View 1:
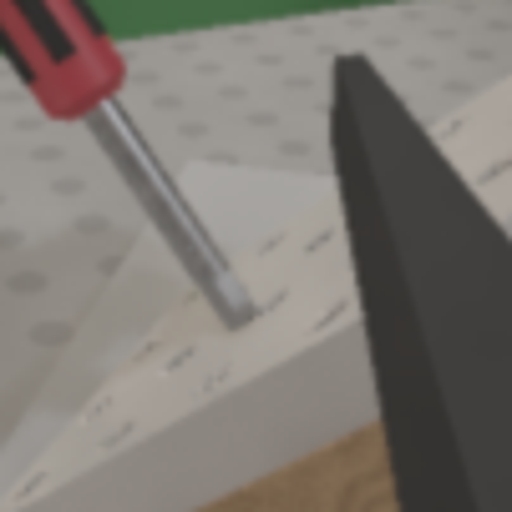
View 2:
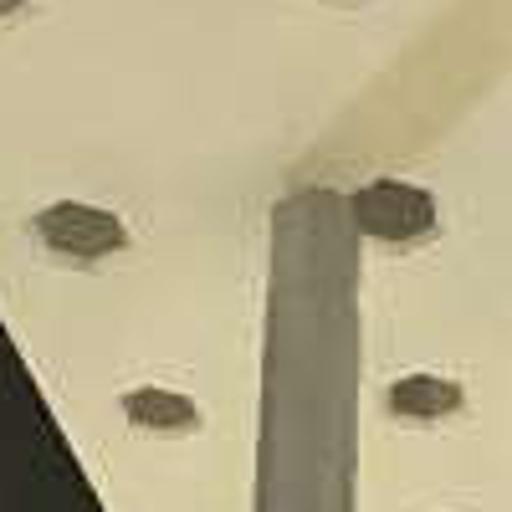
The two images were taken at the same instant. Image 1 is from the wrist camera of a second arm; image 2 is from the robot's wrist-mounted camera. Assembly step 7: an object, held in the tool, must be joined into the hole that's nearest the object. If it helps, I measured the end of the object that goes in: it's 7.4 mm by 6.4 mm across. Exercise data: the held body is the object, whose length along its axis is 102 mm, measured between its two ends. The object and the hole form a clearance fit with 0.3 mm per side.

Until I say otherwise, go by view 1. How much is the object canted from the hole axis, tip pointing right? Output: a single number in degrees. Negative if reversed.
-5

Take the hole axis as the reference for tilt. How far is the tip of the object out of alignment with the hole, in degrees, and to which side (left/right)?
5 degrees, left

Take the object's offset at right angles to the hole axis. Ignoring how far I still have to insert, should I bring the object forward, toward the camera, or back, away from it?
I should bring it back.

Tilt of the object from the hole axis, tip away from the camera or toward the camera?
away

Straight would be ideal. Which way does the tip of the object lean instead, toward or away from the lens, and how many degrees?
Away from the lens, 4°

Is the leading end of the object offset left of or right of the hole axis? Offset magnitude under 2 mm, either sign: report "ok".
left

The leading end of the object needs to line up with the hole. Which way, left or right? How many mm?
6 mm right
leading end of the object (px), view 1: [243, 320]
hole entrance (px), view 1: [270, 304]
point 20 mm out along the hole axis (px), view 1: [202, 221]
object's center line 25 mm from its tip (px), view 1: [168, 209]
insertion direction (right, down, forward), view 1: [0.63, 0.78, -0.04]
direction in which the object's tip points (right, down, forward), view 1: [0.56, 0.83, 0.03]
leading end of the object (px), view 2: [317, 209]
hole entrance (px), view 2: [390, 218]
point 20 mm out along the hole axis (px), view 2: [381, 426]
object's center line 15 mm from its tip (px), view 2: [310, 376]
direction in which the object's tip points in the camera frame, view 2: [0.03, -0.91, 0.42]
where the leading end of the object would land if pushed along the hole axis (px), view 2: [318, 198]
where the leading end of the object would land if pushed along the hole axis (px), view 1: [248, 326]
